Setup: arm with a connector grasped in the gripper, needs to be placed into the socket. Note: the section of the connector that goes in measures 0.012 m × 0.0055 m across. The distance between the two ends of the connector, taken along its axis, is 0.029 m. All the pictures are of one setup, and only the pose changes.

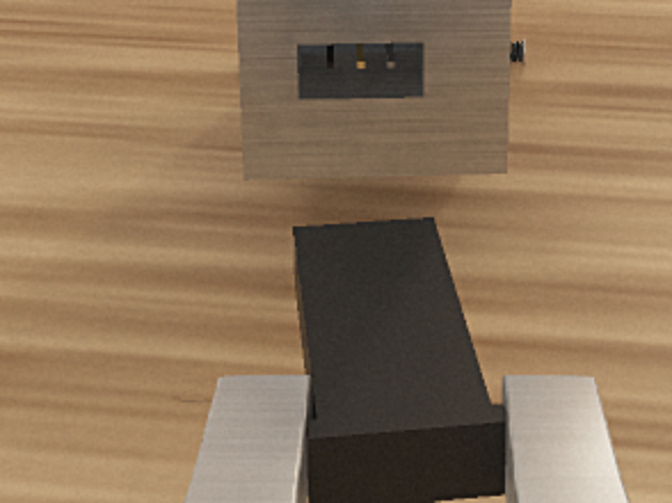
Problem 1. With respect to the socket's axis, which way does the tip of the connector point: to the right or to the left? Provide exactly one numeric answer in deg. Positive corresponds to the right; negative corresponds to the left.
-5

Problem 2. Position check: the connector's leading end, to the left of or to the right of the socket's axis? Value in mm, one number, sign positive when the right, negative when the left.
-0.5

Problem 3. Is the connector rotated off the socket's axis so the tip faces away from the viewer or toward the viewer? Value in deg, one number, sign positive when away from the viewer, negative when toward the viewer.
0

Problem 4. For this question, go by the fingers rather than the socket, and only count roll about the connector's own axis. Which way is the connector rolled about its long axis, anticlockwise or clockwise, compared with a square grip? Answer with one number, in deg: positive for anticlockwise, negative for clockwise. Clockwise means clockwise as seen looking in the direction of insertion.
0

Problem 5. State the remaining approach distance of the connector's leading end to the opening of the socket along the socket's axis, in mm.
21.7 mm

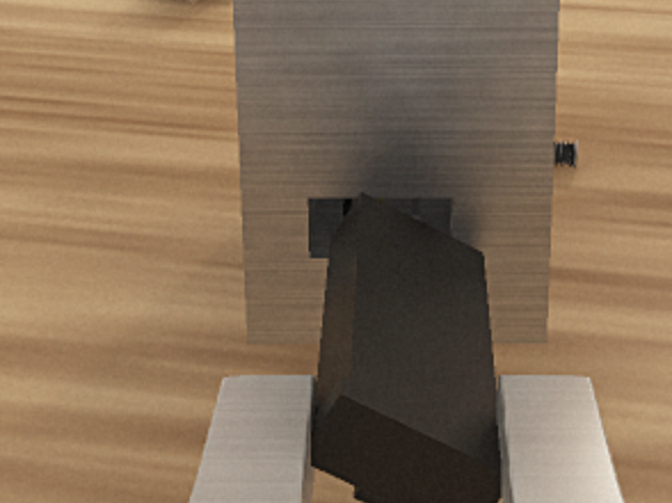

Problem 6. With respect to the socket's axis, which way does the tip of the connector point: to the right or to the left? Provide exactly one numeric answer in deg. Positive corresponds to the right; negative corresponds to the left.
0

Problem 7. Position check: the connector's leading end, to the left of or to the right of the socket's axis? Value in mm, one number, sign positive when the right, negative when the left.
+2.3

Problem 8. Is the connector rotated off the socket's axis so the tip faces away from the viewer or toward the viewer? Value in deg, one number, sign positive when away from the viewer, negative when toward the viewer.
0

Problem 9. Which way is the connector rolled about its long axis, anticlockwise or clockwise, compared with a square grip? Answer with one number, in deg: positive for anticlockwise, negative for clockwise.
-30

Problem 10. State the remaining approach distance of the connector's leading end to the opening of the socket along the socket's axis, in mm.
0.8 mm

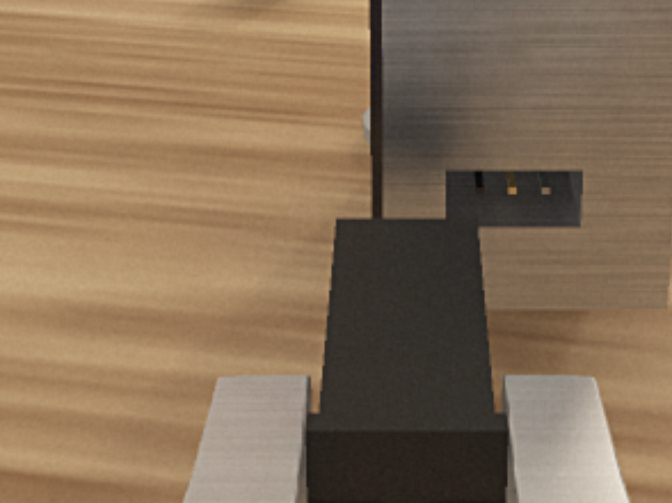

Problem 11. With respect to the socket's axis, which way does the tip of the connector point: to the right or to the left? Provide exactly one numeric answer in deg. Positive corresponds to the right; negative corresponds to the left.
0

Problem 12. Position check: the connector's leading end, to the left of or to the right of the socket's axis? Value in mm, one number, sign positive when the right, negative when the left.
-9.7

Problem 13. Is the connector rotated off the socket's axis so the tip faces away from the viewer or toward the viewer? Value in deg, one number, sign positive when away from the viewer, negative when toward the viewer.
0

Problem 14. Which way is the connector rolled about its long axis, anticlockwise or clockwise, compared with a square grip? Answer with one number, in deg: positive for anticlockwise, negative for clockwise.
0

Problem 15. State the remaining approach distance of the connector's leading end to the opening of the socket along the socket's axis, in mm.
8.3 mm

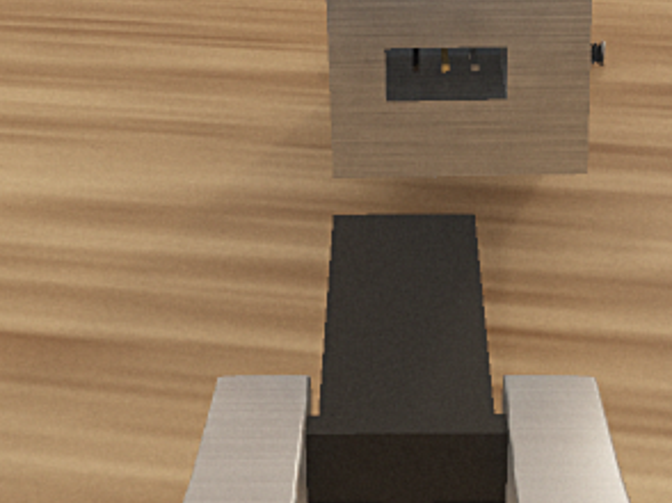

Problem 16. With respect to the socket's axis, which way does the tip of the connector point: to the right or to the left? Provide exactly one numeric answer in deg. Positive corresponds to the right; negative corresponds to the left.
0

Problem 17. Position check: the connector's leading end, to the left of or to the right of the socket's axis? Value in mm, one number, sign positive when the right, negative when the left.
-4.3

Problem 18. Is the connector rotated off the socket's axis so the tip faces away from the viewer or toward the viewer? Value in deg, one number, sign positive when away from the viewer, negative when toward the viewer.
-1

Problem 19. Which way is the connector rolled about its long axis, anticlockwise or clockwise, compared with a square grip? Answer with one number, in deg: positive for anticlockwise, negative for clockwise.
0

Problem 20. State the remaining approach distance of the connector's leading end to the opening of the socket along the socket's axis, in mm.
26.4 mm

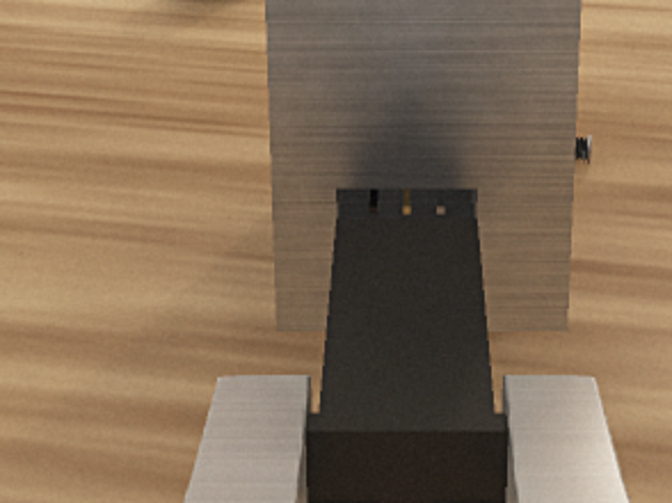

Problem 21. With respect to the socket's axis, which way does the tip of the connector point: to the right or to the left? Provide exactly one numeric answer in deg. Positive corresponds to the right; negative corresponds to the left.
0

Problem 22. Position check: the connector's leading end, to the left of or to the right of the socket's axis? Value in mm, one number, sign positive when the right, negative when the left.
0.0

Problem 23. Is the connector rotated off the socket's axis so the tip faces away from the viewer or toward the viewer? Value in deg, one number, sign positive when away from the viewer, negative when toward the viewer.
0

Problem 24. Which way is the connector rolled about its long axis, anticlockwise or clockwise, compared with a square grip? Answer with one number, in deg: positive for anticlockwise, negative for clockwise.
0

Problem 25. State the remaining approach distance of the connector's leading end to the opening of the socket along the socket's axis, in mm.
4.5 mm

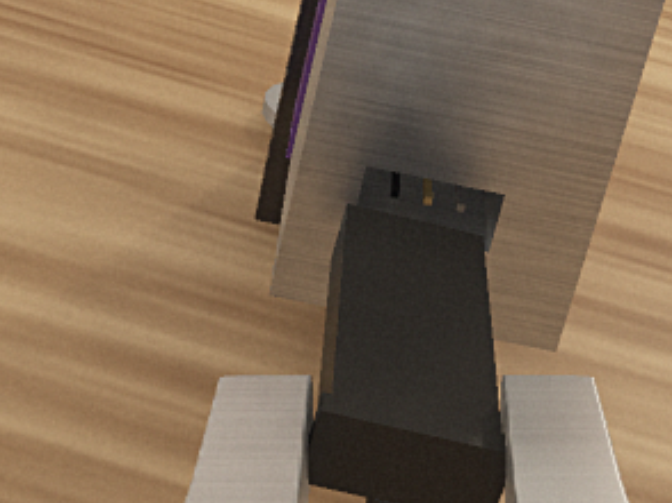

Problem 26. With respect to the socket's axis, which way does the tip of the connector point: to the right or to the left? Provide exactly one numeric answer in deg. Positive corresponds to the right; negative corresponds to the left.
0

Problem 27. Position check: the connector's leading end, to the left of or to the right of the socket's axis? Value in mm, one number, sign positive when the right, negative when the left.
-1.9

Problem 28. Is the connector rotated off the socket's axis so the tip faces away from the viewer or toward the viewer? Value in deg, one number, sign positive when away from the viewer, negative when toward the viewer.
0

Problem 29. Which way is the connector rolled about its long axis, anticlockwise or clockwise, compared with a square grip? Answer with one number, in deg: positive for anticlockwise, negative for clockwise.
-15

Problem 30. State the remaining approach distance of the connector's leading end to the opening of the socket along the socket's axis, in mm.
3.4 mm

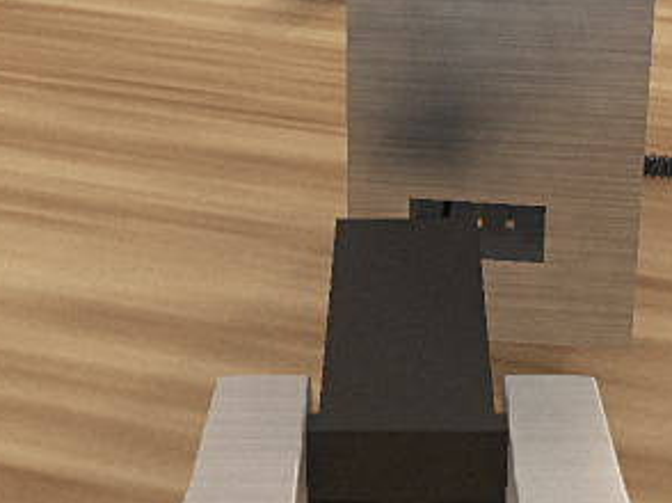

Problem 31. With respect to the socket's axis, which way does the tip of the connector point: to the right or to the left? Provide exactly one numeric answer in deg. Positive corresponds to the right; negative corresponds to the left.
-6

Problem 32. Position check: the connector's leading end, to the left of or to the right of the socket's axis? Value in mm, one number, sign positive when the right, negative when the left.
-5.9

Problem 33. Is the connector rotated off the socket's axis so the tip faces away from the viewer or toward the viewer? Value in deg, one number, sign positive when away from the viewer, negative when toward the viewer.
+1

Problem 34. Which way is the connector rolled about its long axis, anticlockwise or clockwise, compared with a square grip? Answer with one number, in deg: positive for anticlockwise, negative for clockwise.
0

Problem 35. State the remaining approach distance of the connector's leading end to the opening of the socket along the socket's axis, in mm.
8.3 mm

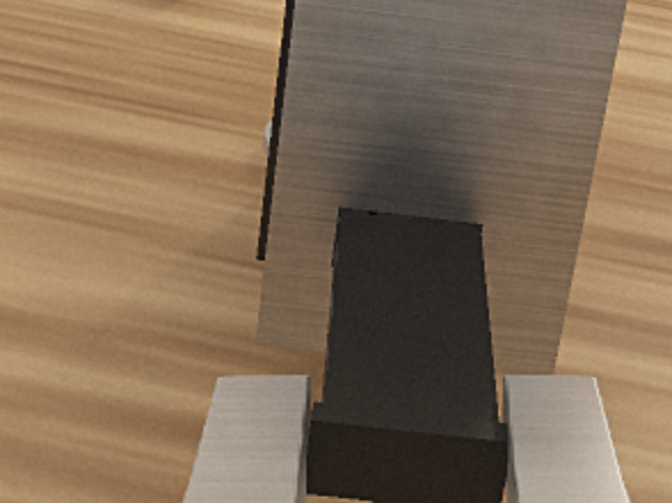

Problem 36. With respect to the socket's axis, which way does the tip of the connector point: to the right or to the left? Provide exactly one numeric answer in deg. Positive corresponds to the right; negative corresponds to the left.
0

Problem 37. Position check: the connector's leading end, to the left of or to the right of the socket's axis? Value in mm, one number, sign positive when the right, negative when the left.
0.0

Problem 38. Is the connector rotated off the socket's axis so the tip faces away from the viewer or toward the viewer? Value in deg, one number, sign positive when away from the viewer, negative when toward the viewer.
0

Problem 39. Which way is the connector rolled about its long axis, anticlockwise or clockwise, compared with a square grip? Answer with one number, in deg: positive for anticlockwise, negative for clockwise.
-8

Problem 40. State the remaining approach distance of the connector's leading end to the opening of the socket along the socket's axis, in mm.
0.2 mm
